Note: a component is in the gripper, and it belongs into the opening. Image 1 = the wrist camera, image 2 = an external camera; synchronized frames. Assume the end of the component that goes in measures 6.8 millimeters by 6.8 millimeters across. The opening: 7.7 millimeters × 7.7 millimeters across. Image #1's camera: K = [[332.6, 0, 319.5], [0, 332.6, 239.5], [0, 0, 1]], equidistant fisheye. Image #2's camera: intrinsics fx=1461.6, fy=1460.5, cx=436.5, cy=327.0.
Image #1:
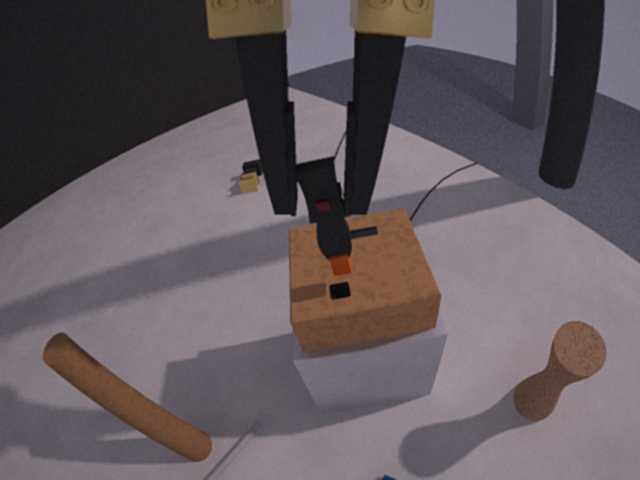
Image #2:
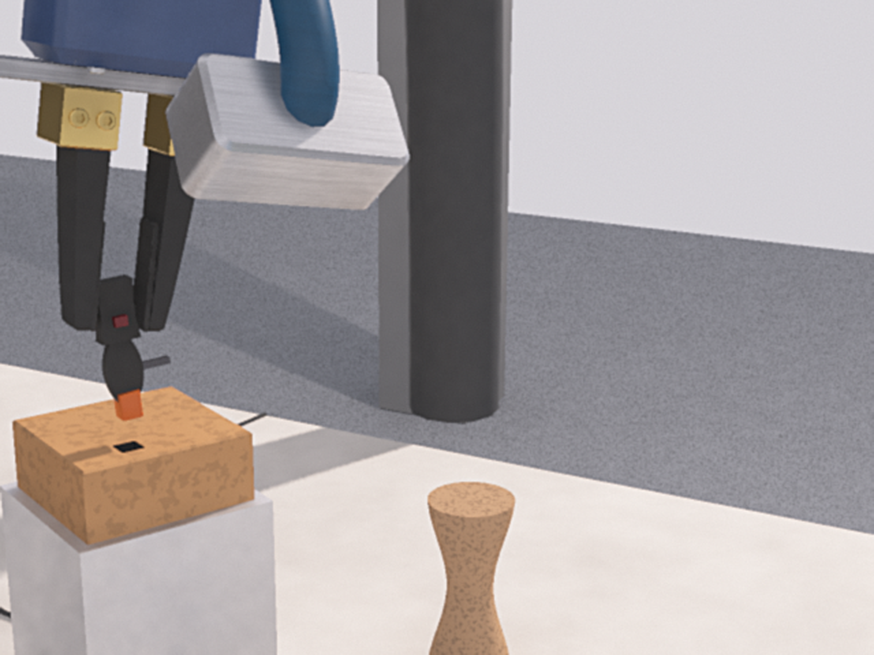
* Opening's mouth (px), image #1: (339, 290)
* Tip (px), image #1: (342, 268)
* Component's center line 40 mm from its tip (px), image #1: (317, 175)
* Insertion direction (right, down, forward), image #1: [0.17, 0.73, 0.66]
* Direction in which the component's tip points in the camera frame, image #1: [0.23, 0.76, 0.60]
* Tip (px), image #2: (129, 416)
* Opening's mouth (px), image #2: (128, 446)
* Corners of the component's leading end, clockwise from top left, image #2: (115, 416), (136, 411), (144, 416), (123, 421)
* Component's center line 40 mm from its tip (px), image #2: (111, 291)
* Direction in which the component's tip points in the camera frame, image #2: [0.08, 0.96, 0.27]
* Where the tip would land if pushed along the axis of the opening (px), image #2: (131, 441)
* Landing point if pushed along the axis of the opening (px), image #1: (345, 283)
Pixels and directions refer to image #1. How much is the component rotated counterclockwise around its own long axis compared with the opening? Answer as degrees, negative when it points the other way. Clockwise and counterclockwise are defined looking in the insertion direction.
-4
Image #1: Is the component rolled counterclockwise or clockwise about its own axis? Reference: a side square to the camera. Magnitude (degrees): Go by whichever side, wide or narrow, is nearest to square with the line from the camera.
Clockwise, 8°
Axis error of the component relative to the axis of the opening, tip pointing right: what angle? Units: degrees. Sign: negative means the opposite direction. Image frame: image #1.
3
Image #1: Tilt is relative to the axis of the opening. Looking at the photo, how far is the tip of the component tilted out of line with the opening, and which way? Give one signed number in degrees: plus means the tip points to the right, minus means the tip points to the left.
3°
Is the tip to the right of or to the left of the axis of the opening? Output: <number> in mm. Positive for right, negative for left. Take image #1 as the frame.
2.6
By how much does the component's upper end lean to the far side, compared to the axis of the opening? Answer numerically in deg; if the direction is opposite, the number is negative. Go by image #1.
4
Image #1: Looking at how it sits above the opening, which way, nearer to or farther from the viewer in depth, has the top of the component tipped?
Away from the viewer
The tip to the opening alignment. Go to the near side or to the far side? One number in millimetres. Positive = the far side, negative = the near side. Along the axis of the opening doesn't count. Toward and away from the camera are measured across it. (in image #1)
-3.3
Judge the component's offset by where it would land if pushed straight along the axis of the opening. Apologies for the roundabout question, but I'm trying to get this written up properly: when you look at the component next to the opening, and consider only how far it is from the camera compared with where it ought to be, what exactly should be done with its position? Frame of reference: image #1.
Move it closer to the camera
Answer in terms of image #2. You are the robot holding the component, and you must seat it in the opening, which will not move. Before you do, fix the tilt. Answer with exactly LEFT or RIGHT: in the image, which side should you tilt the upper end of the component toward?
RIGHT
